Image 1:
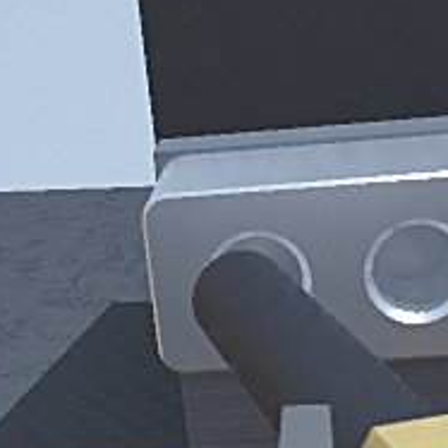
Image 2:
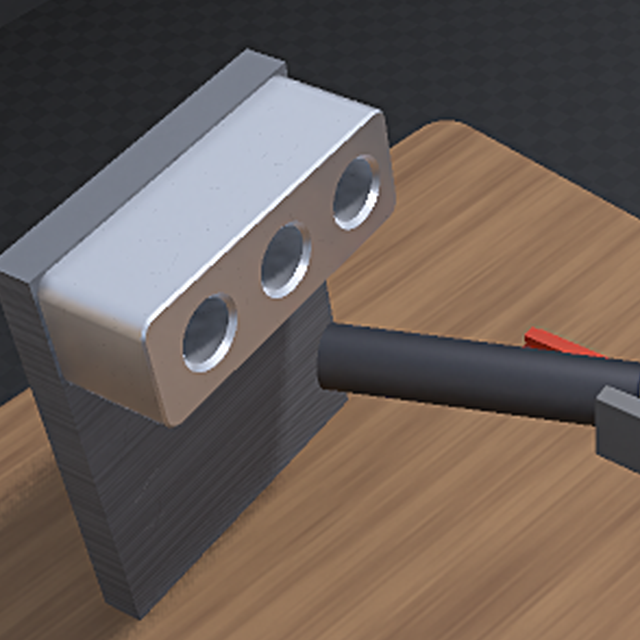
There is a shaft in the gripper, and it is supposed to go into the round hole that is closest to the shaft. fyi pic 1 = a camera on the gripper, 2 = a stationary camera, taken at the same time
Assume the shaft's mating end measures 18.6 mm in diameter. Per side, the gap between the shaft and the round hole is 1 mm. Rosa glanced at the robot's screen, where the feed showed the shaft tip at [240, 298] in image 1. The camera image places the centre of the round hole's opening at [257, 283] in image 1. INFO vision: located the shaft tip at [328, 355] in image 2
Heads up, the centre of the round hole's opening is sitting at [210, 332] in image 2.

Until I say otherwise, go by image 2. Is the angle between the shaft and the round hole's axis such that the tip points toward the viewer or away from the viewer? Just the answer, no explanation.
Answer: toward
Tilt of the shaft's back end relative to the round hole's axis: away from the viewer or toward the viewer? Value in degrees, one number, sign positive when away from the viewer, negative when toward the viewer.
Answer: +11.1
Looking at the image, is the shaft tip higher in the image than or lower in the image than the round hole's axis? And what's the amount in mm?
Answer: higher, 7 mm
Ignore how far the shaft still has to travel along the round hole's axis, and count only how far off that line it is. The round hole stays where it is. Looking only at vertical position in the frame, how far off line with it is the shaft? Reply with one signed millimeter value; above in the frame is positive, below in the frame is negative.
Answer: +7 mm
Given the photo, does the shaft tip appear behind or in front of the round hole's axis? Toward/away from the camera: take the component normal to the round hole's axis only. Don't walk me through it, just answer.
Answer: in front
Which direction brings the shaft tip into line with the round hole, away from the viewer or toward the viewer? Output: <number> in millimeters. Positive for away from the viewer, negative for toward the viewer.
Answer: +9
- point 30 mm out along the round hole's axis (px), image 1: [251, 329]
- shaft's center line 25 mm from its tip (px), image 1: [278, 341]
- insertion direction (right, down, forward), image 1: [0.05, -0.45, 0.89]
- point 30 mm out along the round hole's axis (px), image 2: [293, 367]
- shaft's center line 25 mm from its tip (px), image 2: [415, 367]
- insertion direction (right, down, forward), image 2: [-0.85, -0.34, 0.40]
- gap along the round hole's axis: 45 mm
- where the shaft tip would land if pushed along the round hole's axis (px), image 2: [202, 303]
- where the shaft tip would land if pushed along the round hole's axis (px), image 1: [251, 232]
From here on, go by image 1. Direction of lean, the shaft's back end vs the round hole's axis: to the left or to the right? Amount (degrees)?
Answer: right, 17.5°
